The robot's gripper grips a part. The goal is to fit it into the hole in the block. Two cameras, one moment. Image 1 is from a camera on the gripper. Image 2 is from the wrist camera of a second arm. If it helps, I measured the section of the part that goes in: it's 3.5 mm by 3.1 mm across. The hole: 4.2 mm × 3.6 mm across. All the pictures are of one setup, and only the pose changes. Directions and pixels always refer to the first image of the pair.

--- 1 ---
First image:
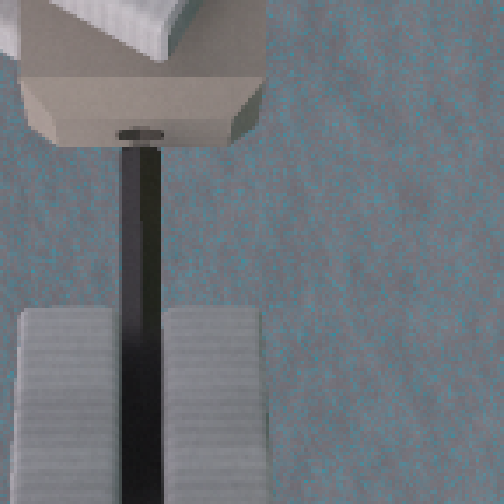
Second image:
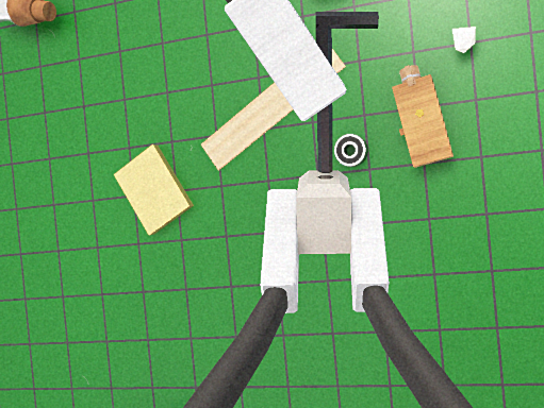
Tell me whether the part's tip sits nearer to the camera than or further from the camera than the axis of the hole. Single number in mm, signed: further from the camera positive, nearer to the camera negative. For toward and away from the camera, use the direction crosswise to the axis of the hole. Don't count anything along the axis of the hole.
0.0
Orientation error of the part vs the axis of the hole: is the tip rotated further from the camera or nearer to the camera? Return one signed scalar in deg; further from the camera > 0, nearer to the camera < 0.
0
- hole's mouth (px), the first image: (140, 134)

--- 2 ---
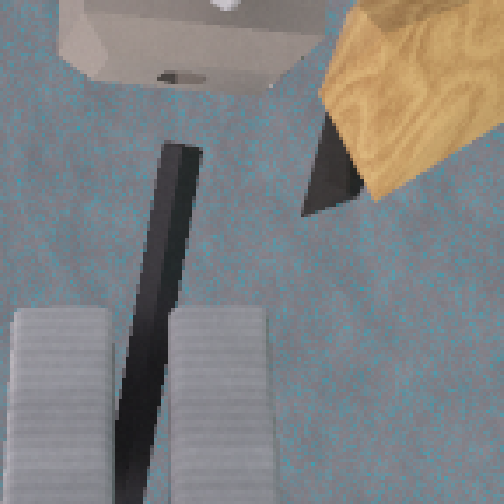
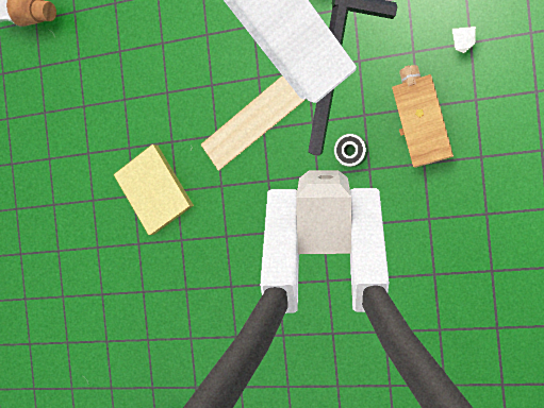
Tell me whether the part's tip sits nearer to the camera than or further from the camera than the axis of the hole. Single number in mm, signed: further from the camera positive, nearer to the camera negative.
-2.3
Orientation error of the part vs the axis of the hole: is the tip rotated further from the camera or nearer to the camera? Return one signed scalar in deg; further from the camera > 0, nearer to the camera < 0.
-9
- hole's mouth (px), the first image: (182, 78)
